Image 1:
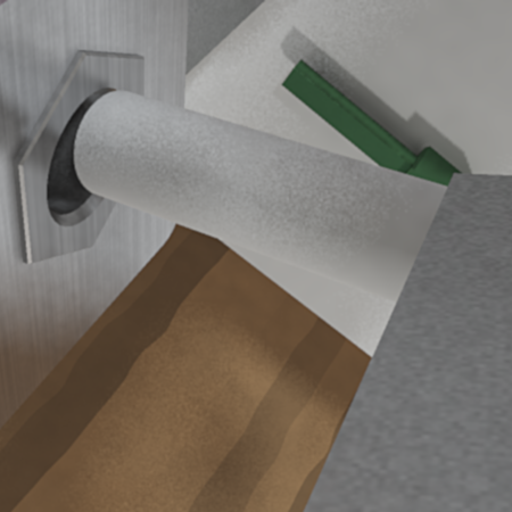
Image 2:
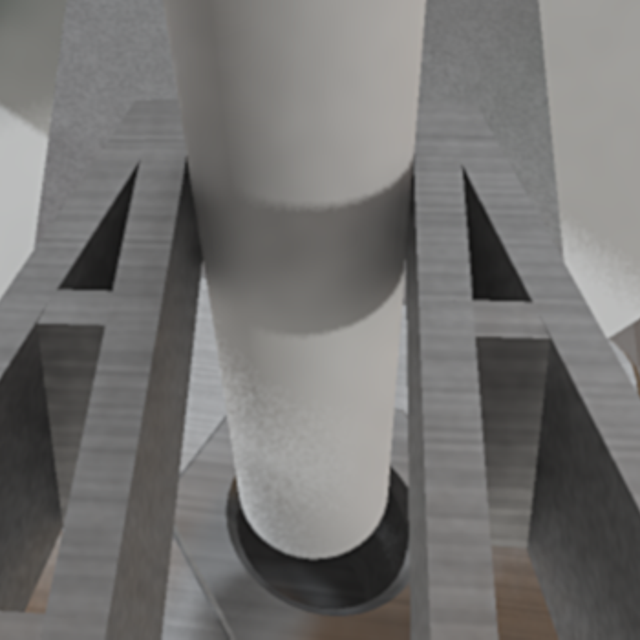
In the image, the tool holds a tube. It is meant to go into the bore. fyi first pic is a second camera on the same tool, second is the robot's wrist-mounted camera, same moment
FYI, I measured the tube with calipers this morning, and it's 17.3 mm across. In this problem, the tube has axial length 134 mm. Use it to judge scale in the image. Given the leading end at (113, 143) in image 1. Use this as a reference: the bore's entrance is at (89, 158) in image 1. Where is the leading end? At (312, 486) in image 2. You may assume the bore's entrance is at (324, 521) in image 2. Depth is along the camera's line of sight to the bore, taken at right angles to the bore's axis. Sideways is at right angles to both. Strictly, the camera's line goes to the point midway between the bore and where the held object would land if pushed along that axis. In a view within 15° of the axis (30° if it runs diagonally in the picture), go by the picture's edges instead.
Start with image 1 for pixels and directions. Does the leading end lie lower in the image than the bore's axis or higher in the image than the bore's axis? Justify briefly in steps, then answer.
Leading end at (113, 143), bore at (89, 158)
Gap along the axis ≈ 2.5 mm
Pushed straight in, it lands at (100, 138)
Its miss has a component of 22.1 px toward the top of the picture
Scale that way ≈ 6.24 px/mm
Offset = 22.1 / 6.24 = 3.5 mm
Final answer: Higher

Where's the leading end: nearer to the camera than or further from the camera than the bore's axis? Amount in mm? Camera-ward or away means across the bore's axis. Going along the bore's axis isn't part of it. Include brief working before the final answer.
Image 1: leading end at (113, 143), bore at (89, 158)
Image 2: leading end at (312, 486), bore at (324, 521)
Let g be the gap along the axis, d the offset away from image 1's camera, and s the offset downward in image 1
s ≈ -3.5 mm
In image 1 it looks 2.7 mm out along the axis: 0.9 g + 0.44 d = 2.7
In image 2 it looks 3.1 mm out along the axis: 0.5 g + 0.81 d - 0.31 s = 3.1
Solving: g = 2.6 mm, d = 0.9 mm
Final answer: Further, 0.9 mm

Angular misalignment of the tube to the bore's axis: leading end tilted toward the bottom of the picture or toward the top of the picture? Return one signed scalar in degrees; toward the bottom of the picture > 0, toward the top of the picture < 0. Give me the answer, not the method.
2

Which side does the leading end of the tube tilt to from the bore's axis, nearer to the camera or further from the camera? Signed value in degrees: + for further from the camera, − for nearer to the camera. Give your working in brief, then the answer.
If it were straight, the tube would be seen about 65° from end-on
It's seen about 49° from end-on
Its tail end leans 65 - 49 = 16° nearer to the camera, so its leading end points further from the camera
Final answer: 16
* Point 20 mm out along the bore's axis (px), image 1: (200, 201)
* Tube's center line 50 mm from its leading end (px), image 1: (378, 230)
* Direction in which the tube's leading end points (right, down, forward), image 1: [-0.85, -0.30, 0.44]
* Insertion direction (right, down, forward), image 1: [-0.91, -0.36, 0.18]
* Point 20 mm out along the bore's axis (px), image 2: (364, 438)
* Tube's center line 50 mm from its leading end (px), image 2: (306, 309)
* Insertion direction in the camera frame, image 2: [-0.10, 0.60, 0.79]
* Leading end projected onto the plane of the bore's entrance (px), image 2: (308, 496)

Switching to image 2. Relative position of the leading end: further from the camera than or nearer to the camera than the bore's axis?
Further

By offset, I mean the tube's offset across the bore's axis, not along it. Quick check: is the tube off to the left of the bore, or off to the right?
It's off to the left.

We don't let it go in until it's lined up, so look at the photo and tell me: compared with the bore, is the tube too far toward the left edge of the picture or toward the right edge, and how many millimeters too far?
Toward the left edge, 3.0 mm
